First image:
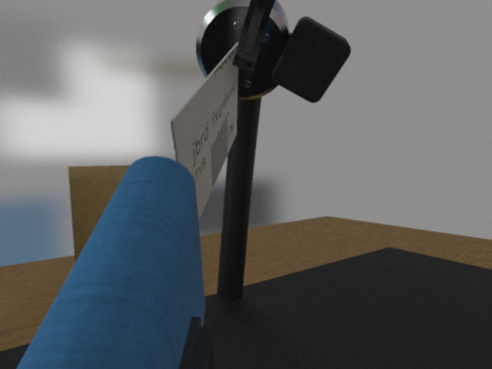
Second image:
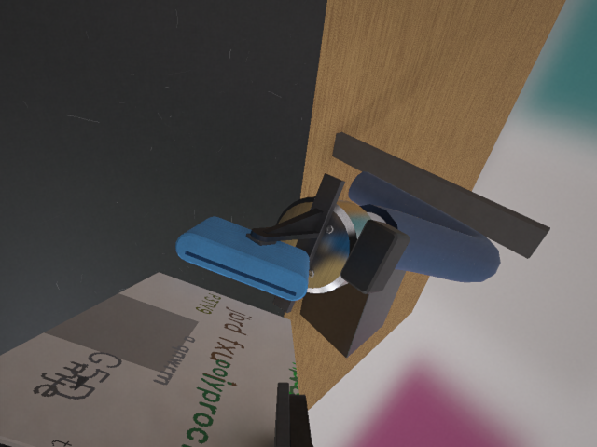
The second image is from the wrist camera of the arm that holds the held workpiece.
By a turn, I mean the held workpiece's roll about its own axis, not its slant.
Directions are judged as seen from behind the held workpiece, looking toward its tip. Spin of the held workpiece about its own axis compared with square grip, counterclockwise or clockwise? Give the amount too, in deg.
18 degrees clockwise
